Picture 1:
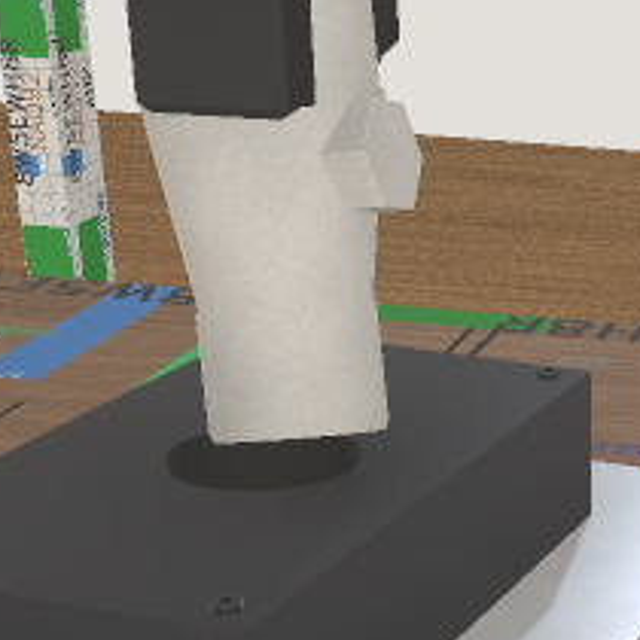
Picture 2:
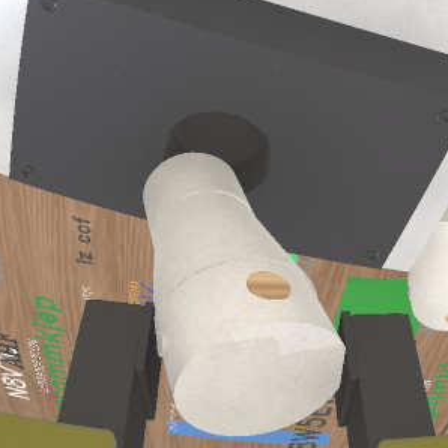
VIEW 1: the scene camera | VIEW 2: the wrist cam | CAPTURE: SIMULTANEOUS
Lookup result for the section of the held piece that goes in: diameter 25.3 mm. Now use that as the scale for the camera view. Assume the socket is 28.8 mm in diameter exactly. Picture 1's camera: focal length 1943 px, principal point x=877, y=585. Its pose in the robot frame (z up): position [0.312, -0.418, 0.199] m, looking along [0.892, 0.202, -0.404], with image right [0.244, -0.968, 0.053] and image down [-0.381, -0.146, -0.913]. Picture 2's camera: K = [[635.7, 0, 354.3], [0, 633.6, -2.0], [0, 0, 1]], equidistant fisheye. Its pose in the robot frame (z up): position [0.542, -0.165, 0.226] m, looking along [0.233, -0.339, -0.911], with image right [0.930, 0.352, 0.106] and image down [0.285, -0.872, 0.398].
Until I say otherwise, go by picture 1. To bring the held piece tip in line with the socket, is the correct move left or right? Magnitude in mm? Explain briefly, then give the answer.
Tip at x=300, y=435, socket at x=264, y=456
Gap along the axis ≈ 6.0 mm
Pushed straight in, it lands at x=303, y=474
Its miss has a component of 37.2 px right
Scale that way ≈ 7.02 px/mm
Offset = 37.2 / 7.02 = 5.3 mm
=> Left, 5.3 mm

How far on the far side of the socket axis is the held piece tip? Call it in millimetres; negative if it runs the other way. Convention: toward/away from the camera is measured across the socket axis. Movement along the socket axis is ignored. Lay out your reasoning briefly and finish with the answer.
Picture 1: tip at x=300, y=435, socket at x=264, y=456
Picture 2: tip at x=190, y=192, socket at x=217, y=157
Let g be the gap along the axis, d the offset away from picture 1's camera, and s the offset to the right in picture 1
s ≈ 5.3 mm
In picture 1 it looks 2.7 mm out along the axis: 0.94 g + 0.34 d = 2.7
In picture 2 it looks -5.8 mm across the axis (right is positive): 0.92 d + 0.38 s = -5.8
Solving: g = 5.9 mm, d = -8.5 mm
=> -8.5

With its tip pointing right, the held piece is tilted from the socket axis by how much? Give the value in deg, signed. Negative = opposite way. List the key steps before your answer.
Tip at x=300, y=435
30 mm back along its center line: x=277, y=227
If it were straight, that would be at x=286, y=233
The difference has a component of 7.8 px left
At about 7.35 px/mm, that's 7.8 / 7.35 = 1.1 mm
Its back end leans asin(1.1 / 30) = 2° that way, so its tip points right
=> 2

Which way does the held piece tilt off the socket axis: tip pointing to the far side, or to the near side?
Near side
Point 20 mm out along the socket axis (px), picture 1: x=254, y=327
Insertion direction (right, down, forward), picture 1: [-0.05, 0.91, 0.40]
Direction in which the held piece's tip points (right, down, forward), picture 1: [0.07, 0.99, 0.13]
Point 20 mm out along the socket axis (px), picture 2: x=211, y=208
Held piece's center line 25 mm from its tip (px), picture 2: x=211, y=250
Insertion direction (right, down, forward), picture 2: [-0.11, -0.40, 0.91]
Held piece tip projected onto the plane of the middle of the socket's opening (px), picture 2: x=192, y=177
